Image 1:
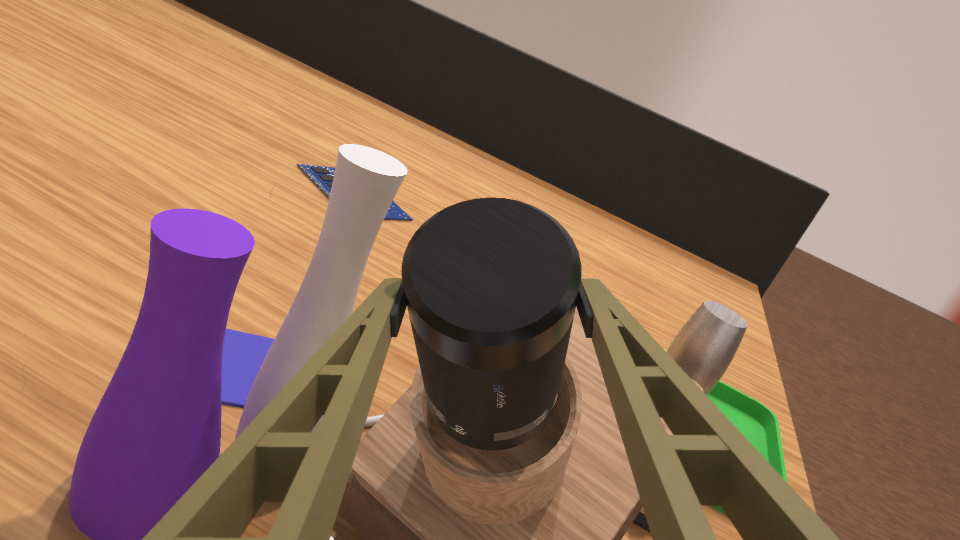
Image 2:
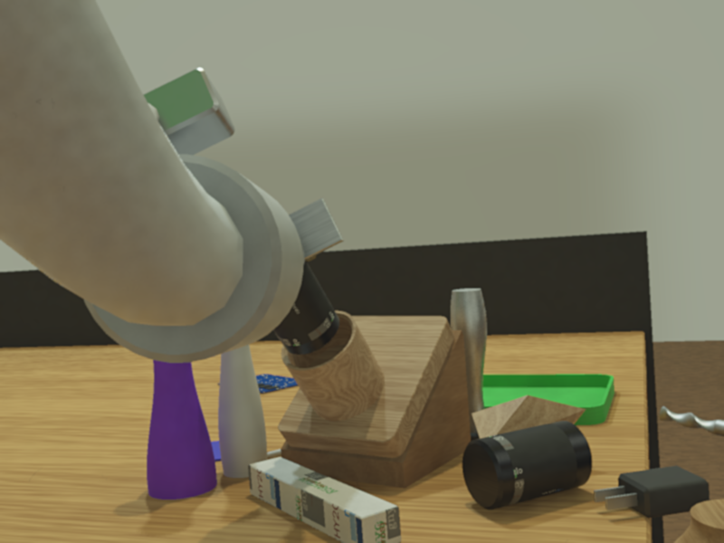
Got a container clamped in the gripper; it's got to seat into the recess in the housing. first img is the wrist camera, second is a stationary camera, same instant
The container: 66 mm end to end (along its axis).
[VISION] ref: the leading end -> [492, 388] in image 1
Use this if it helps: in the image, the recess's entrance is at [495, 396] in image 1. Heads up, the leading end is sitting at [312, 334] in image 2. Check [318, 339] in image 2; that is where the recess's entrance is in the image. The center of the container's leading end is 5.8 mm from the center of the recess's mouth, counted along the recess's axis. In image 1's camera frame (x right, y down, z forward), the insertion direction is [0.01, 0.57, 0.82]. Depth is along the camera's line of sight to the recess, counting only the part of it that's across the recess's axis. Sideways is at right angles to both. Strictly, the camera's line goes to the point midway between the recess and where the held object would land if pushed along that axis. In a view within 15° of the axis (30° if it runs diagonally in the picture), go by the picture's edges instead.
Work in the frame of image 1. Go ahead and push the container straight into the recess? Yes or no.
Yes. It's lined up and straight, so push it straight in.
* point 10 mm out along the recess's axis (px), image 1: [496, 382]
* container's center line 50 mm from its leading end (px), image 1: [491, 300]
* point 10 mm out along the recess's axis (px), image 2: [311, 328]
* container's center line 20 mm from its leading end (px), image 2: [299, 311]
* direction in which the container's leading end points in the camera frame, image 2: [0.39, 0.74, 0.54]
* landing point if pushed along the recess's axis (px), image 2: [316, 340]
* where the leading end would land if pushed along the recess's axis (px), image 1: [492, 396]

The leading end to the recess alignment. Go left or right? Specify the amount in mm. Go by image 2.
right, 1.1 mm

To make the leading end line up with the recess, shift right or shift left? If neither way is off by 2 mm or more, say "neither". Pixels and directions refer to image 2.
neither
